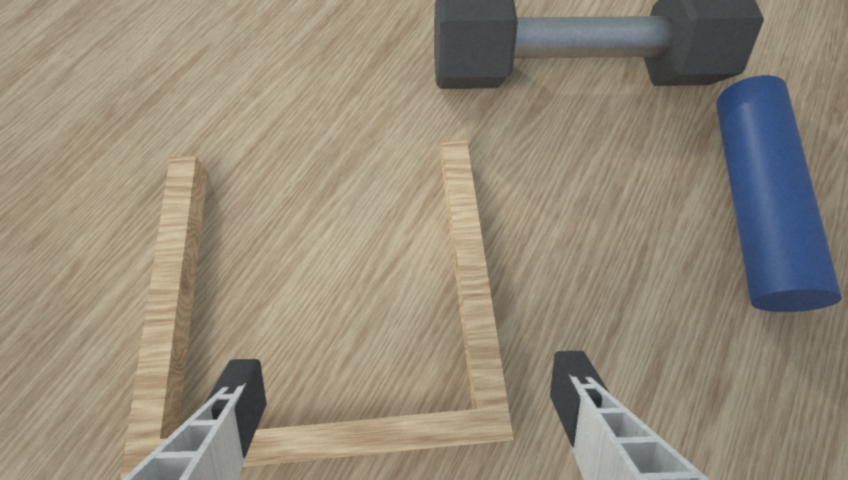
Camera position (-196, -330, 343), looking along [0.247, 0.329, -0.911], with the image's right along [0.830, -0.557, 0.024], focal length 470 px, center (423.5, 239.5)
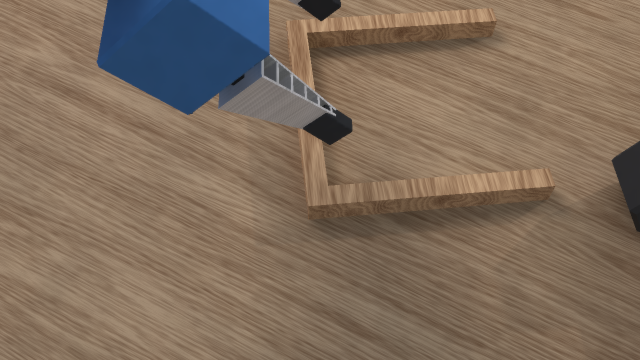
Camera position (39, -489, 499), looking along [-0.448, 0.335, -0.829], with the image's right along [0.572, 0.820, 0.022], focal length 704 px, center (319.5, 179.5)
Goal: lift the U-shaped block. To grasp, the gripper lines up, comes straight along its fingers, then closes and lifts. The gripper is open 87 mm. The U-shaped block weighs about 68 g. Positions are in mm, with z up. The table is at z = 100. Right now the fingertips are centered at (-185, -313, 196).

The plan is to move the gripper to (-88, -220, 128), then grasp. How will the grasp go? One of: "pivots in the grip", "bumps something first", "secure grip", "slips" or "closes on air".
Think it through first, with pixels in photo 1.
Open fingertips: (385, 150) and (543, 149)
Their height above the table: 28 mm
Way in: clear.
Between the pads: nothing. They close 9 mm to the side of it.
Answer: closes on air

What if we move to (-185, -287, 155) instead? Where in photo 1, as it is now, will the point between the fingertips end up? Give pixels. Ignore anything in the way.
(374, 337)

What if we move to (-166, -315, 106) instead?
(445, 384)
